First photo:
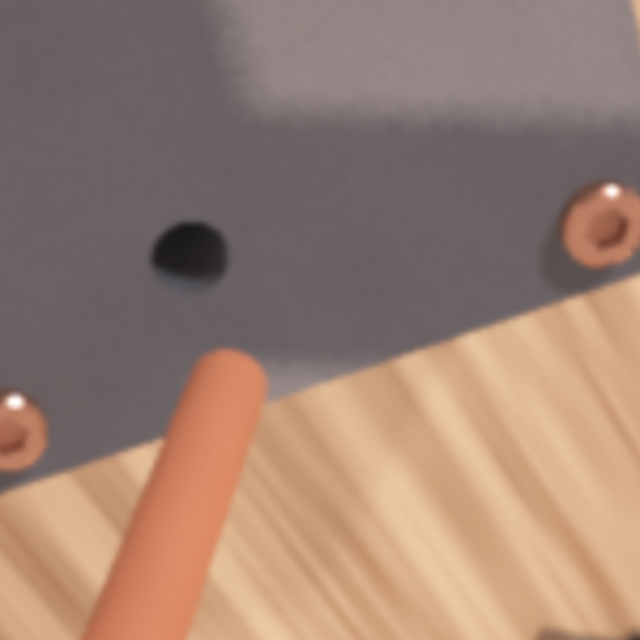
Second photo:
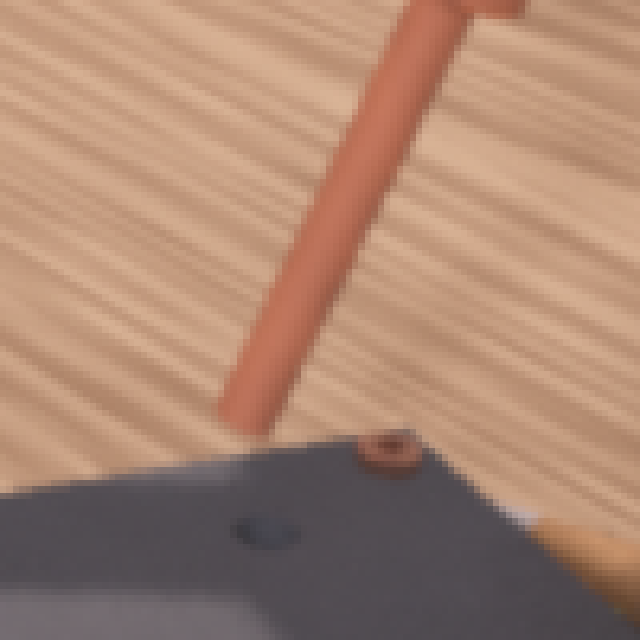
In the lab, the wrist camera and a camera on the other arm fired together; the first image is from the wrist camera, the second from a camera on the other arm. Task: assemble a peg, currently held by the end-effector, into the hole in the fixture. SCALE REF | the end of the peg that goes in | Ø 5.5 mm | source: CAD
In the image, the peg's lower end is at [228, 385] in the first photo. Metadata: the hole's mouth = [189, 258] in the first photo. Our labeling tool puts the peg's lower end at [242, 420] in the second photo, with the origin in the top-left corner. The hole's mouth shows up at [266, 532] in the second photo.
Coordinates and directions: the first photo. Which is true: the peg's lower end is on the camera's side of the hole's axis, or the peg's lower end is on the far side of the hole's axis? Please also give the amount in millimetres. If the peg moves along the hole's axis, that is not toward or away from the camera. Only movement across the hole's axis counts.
6.7 mm to the far side

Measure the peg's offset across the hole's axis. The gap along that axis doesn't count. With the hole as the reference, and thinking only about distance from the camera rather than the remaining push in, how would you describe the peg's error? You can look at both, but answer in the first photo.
Further from the camera than the target

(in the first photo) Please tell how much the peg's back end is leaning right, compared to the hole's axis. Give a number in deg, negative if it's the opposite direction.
-18

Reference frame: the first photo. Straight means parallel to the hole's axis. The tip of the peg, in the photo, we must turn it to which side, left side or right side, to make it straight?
left
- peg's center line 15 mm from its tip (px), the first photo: [187, 496]
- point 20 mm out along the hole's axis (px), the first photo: [229, 386]
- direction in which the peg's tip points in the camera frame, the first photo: [0.22, -0.46, 0.86]
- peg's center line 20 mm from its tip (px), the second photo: [338, 220]
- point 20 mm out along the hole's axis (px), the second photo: [294, 325]
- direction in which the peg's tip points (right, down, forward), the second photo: [-0.39, 0.82, 0.42]
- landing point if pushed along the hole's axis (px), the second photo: [233, 496]
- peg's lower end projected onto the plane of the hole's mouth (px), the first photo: [213, 337]

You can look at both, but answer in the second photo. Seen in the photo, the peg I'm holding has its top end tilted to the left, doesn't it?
No

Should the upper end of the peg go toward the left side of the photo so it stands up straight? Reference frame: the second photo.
Yes

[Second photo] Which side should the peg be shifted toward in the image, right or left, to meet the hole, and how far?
Right, 3.3 mm

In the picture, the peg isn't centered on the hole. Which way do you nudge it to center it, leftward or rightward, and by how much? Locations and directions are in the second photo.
Rightward, 3.3 mm
